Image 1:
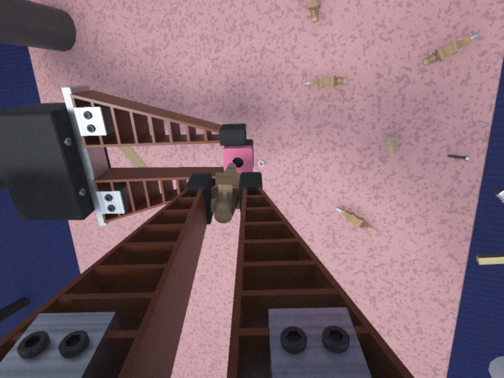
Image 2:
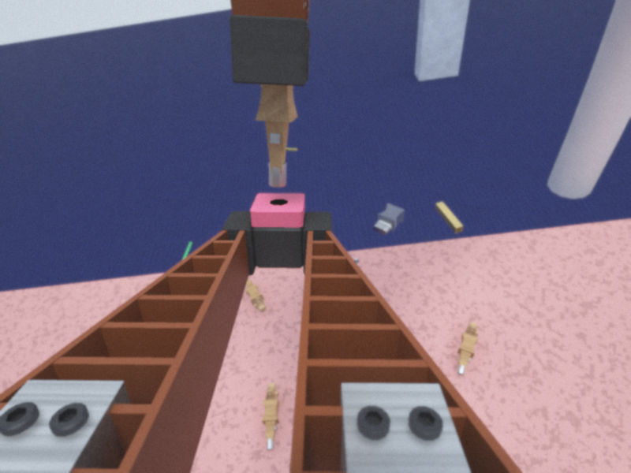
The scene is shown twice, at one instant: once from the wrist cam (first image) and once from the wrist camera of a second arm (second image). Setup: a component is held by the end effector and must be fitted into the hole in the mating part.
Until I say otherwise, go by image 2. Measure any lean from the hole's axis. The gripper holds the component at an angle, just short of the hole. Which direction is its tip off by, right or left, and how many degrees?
Left, 3 degrees
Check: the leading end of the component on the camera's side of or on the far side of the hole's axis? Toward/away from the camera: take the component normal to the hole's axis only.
camera's side
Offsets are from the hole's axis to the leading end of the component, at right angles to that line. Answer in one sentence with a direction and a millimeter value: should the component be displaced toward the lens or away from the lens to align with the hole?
It should be displaced 3.1 mm away from the lens.
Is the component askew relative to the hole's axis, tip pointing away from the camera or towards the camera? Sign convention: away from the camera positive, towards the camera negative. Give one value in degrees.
-1
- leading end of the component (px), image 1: [231, 167]
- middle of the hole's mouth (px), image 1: [237, 162]
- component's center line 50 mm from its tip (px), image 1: [224, 207]
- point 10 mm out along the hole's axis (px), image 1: [236, 167]
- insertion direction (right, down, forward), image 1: [0.03, -0.40, 0.92]
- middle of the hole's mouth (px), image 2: [278, 202]
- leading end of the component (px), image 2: [277, 184]
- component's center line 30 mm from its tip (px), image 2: [277, 94]
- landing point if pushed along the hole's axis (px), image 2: [278, 205]
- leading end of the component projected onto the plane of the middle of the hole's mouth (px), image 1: [233, 163]
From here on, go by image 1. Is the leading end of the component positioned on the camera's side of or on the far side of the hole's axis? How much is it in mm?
far side, 1.2 mm
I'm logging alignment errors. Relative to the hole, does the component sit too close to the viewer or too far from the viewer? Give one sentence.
It sits too far from the viewer.
